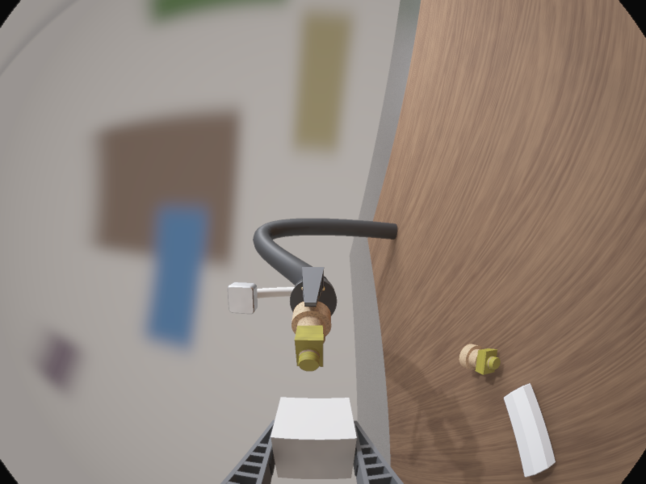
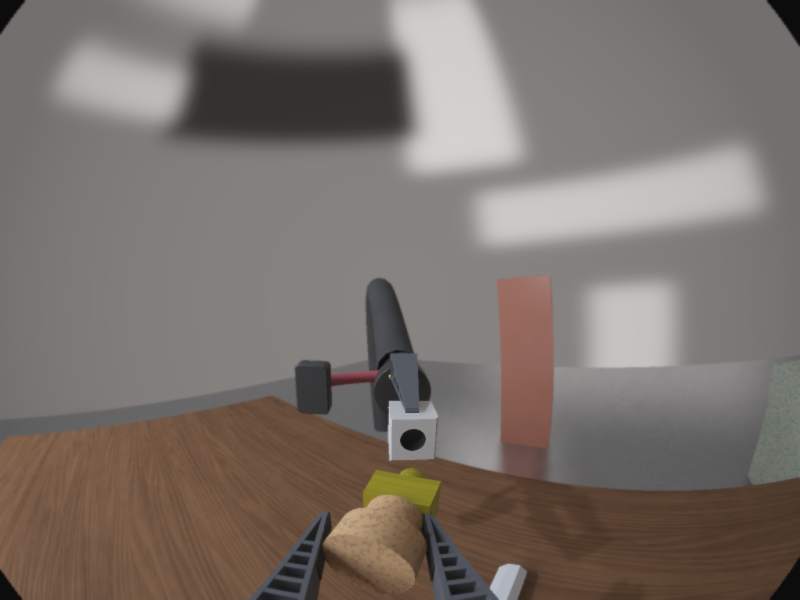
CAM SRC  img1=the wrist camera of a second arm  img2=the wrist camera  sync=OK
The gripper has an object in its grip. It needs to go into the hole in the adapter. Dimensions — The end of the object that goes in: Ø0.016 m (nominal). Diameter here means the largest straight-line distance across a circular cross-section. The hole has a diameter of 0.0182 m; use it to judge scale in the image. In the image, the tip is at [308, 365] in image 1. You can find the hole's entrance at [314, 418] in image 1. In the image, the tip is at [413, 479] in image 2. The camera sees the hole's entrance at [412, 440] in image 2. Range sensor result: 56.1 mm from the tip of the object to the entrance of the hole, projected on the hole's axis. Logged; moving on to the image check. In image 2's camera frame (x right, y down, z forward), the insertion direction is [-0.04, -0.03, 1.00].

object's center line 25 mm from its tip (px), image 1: [310, 343]
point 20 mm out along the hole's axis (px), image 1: [315, 398]
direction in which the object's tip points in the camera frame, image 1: [-0.01, 0.36, -0.93]
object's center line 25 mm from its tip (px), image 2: [399, 508]
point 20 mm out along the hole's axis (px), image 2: [416, 454]
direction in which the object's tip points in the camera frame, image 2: [0.32, -0.04, 0.95]
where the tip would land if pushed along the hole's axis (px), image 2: [405, 433]
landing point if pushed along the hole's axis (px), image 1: [304, 411]
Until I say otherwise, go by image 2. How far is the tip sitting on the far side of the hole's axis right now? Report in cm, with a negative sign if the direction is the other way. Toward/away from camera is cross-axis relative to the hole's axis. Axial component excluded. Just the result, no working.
-0.63
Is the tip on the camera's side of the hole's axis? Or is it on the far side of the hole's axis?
camera's side
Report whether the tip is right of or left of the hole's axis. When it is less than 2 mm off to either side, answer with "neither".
left
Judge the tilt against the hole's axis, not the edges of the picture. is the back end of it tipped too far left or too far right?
left
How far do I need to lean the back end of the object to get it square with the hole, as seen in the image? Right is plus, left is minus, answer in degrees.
21°
